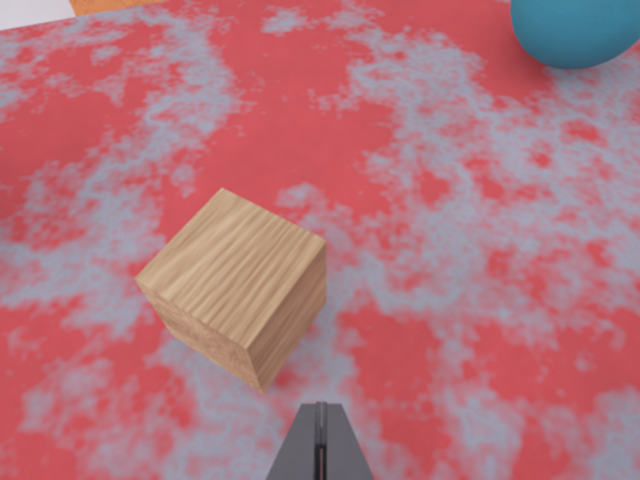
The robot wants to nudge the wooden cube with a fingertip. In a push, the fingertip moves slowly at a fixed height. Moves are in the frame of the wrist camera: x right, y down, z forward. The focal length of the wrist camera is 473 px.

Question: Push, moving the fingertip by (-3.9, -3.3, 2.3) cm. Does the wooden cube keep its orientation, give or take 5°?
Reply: No

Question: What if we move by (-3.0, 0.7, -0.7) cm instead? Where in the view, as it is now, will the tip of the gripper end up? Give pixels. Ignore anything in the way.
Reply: (220, 454)

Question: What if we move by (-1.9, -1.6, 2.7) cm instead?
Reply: (270, 351)

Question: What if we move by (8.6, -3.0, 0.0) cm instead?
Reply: (594, 325)

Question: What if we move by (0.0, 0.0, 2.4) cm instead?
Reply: (321, 395)

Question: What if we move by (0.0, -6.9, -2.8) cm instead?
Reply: (321, 189)
